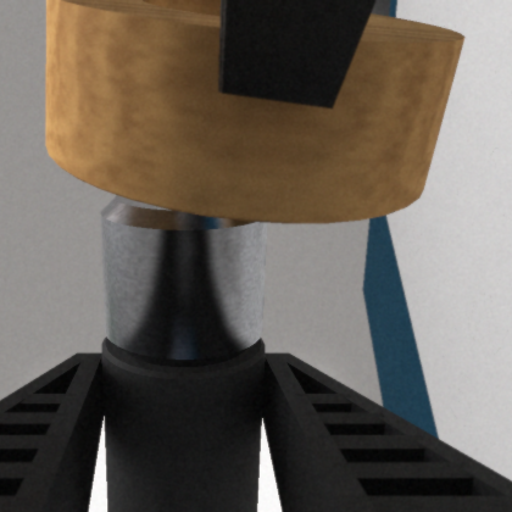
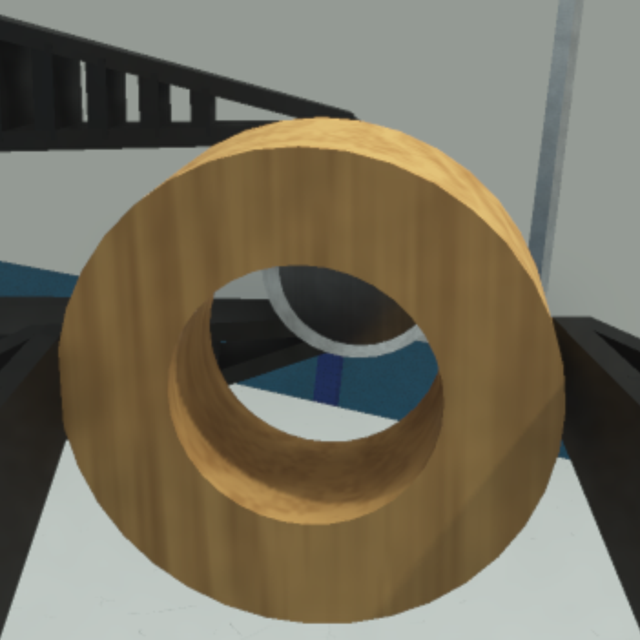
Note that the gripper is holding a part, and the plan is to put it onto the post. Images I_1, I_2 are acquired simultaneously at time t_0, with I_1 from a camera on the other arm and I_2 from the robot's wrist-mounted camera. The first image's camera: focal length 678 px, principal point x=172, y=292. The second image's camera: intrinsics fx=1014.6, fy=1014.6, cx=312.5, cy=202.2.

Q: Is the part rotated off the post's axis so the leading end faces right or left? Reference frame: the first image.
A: Left

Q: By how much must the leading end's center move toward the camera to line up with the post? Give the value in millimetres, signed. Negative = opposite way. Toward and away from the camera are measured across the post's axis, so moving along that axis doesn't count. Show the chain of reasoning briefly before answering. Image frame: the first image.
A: The first image: leading end at x=233, y=155, post at x=184, y=196
The second image: leading end at x=325, y=332, post at x=361, y=265
Let g be the gap along the axis, d the offset away from the first image's camera, and s the offset to the right in the first image
s ≈ 6.3 mm
In the first image it looks 5.1 mm out along the axis: 0.98 g + 0.18 d - 0.01 s = 5.1
In the second image it looks -6.0 mm across the axis (right is positive): 0.93 d - 0.36 s = -6.0
Solving: g = 6.0 mm, d = -4.0 mm
Answer: -4.0

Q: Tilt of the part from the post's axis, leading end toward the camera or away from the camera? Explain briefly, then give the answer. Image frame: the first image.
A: If it were straight, the part would be seen about 83° from end-on
It's seen about 75° from end-on
Its back end leans 83 - 75 = 8° toward the camera, so its leading end points away from the camera
Answer: Away
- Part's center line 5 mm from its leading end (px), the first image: x=238, y=116
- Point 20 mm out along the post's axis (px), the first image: x=184, y=38
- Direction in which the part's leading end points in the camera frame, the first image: [-0.09, 0.89, 0.45]
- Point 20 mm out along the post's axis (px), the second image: x=375, y=308
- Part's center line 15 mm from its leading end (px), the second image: x=306, y=389
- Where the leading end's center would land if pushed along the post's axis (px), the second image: x=323, y=318
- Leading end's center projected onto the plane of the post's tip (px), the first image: x=231, y=202

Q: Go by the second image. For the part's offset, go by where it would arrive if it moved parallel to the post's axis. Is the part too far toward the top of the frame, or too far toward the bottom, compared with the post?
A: Too far toward the bottom

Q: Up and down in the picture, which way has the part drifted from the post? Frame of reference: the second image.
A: Down
